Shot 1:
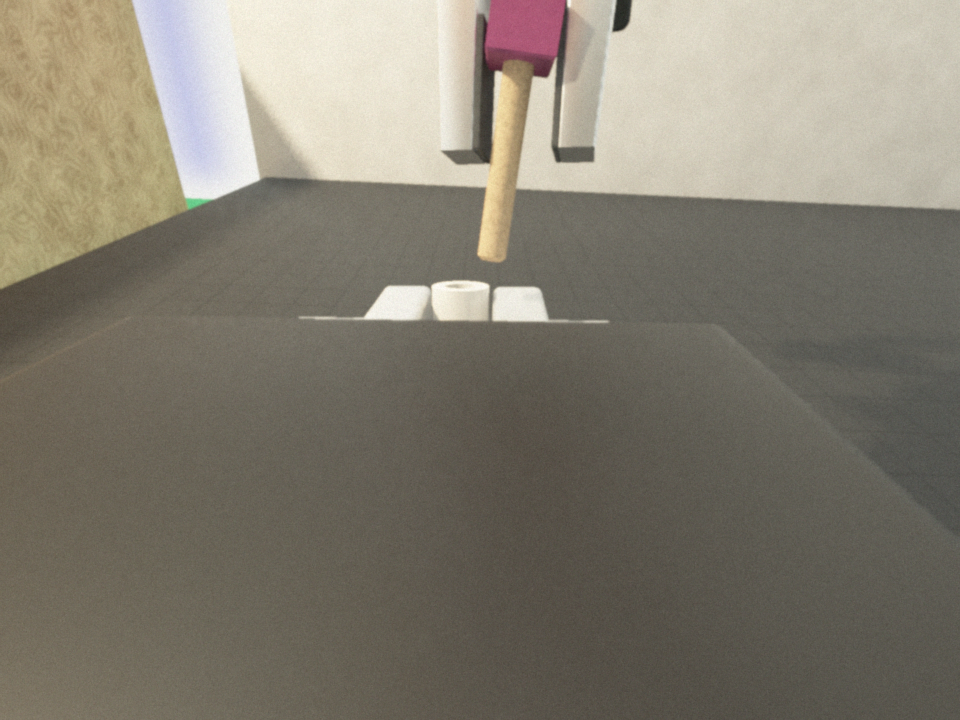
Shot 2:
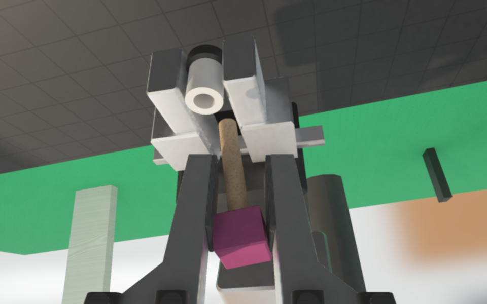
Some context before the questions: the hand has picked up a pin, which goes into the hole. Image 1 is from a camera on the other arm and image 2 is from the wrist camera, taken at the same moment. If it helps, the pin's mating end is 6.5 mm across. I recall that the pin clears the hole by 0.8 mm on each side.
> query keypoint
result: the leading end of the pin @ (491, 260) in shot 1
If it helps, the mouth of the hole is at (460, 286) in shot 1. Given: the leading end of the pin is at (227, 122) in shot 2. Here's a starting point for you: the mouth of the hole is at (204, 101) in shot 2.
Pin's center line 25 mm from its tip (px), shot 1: (507, 144)
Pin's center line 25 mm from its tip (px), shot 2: (234, 178)
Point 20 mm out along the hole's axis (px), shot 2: (200, 143)
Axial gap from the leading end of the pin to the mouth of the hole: 7 mm
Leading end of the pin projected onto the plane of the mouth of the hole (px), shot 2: (227, 109)
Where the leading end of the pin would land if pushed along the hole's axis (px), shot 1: (490, 290)
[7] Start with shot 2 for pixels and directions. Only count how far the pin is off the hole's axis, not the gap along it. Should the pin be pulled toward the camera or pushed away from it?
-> pulled
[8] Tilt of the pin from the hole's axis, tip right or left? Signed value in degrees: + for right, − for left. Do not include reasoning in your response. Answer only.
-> -7
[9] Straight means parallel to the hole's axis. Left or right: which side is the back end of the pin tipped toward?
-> Right
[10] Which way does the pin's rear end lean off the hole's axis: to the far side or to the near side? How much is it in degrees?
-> 4 degrees to the near side
